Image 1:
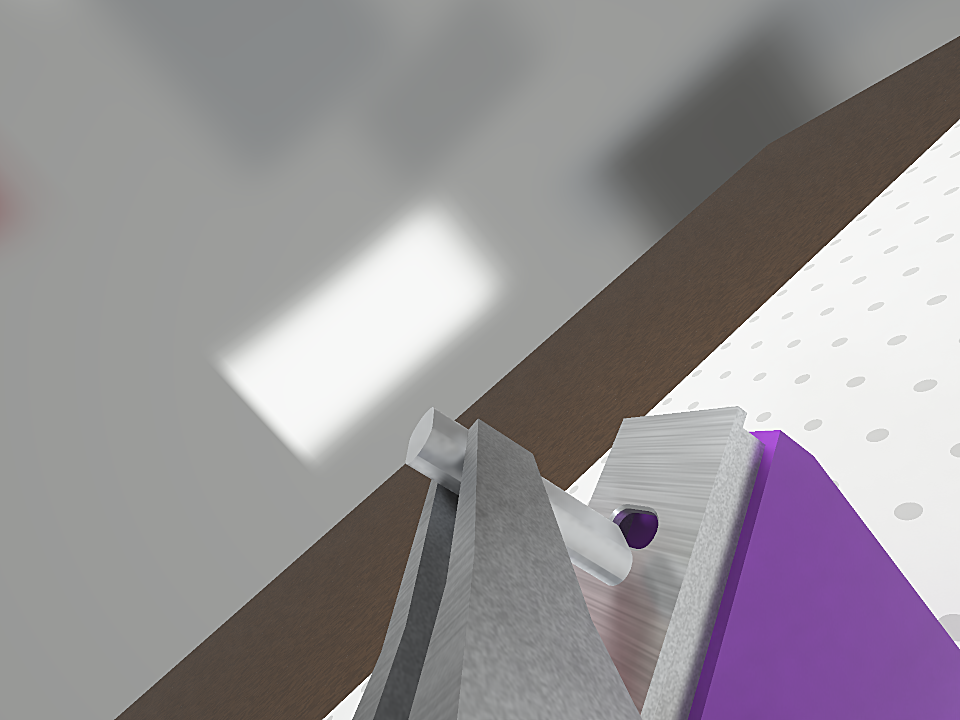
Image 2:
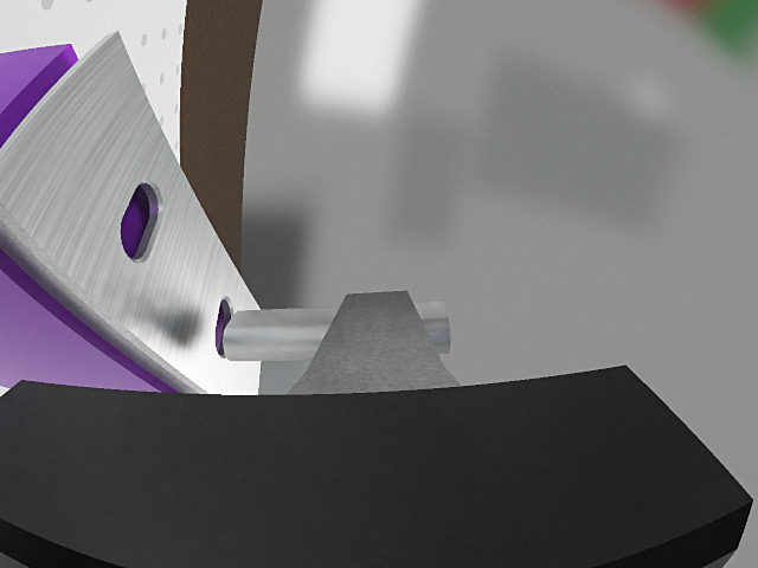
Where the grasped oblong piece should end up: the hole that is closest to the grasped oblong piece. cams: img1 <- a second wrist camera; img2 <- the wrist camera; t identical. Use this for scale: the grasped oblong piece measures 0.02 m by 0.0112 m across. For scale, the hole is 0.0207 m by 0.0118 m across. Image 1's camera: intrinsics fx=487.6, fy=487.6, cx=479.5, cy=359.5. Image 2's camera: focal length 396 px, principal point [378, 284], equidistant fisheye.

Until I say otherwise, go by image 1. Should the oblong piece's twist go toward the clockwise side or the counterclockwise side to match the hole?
counterclockwise
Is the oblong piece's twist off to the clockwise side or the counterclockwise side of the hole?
clockwise
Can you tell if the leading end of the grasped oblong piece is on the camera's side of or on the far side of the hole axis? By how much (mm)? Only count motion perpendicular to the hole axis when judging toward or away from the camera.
Camera's side, 11.0 mm
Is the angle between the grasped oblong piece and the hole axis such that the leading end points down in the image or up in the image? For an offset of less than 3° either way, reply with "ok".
ok
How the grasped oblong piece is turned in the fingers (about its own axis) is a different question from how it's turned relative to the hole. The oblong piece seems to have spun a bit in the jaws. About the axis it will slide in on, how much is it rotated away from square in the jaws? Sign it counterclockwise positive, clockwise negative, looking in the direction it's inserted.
4.1°
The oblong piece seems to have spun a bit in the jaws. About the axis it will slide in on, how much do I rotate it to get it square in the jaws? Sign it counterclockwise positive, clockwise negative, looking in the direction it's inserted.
-4.1°
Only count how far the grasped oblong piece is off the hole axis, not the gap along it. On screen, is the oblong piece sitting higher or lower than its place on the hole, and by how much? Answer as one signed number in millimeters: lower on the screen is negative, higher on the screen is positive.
-9.3 mm
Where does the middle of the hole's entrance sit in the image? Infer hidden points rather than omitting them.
[630, 526]
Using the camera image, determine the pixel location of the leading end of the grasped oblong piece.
[611, 552]
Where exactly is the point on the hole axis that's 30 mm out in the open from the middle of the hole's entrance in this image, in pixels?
[554, 477]
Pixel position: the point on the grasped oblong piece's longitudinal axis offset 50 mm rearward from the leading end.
[463, 461]
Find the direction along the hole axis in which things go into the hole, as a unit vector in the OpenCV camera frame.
[0.80, 0.55, 0.23]
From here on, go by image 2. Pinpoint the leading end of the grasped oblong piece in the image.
[235, 335]
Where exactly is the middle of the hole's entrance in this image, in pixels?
[225, 326]
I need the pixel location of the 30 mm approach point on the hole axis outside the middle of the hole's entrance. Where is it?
[308, 324]
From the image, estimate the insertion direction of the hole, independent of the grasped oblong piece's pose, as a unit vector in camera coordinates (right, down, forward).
[-1.00, 0.05, 0.02]
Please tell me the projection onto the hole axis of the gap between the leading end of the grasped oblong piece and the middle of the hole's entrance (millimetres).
9.5 mm
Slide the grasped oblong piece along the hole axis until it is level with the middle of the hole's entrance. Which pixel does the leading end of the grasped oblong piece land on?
[207, 335]
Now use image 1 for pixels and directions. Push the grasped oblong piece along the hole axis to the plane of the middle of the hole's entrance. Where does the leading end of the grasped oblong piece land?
[636, 568]
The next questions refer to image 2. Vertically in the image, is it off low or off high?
Low
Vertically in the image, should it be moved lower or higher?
Higher
